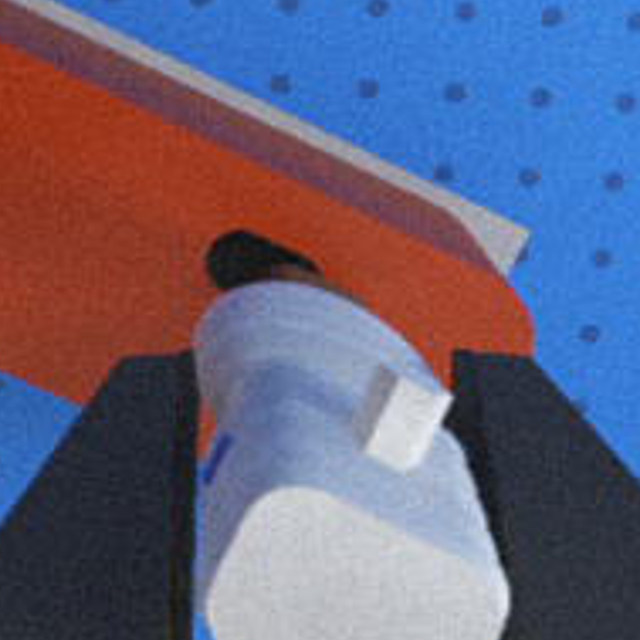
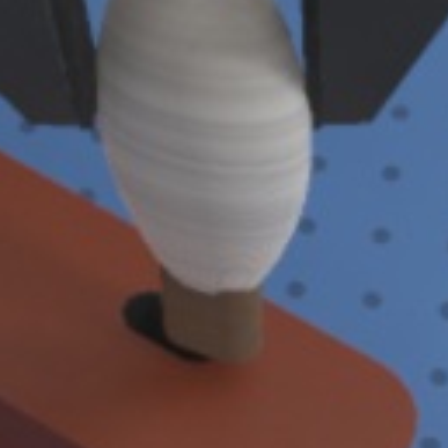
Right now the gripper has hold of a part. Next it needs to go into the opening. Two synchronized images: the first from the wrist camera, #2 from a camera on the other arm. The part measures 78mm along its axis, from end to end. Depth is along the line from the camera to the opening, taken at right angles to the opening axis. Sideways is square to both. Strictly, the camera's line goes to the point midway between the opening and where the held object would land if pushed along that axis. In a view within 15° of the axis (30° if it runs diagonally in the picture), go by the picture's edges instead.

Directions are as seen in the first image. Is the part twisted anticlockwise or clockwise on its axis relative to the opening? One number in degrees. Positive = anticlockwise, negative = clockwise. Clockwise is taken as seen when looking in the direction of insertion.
2

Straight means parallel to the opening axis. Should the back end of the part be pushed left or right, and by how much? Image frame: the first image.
Right, 5°

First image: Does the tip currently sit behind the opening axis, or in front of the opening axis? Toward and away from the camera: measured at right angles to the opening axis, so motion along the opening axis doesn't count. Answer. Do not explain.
behind

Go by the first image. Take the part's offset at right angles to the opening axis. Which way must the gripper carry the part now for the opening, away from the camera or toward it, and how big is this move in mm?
Toward the camera, 4 mm.

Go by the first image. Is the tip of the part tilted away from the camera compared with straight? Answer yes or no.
yes

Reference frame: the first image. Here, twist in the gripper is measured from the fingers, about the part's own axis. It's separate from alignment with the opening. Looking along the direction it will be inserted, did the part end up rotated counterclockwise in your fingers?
No

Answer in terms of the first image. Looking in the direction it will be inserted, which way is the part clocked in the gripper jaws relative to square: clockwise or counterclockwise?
Clockwise

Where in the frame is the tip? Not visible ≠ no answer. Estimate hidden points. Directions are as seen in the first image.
(313, 305)

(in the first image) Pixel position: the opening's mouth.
(263, 273)

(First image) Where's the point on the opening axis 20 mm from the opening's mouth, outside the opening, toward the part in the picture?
(301, 355)

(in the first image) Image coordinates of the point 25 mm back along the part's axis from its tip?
(322, 375)

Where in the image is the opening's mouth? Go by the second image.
(173, 326)

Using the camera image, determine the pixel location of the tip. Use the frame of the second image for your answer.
(213, 338)

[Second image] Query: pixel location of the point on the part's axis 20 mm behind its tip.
(206, 198)

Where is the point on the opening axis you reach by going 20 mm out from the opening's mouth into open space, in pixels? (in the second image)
(190, 209)

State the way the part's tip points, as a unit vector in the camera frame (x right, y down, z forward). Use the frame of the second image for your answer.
[0.10, 0.65, 0.76]

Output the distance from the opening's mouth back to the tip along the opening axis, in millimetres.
2

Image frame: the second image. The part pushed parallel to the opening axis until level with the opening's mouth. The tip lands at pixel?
(211, 350)

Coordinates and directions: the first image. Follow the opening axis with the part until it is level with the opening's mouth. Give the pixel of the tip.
(308, 297)

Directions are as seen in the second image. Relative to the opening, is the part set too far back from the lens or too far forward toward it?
Too far forward toward the lens, 3 mm.

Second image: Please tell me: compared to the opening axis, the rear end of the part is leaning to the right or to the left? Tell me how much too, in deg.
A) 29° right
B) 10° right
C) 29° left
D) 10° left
D

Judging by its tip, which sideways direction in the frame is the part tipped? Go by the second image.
Right

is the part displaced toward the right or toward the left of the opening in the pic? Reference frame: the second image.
toward the right

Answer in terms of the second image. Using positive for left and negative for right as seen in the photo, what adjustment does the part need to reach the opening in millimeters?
+5 mm
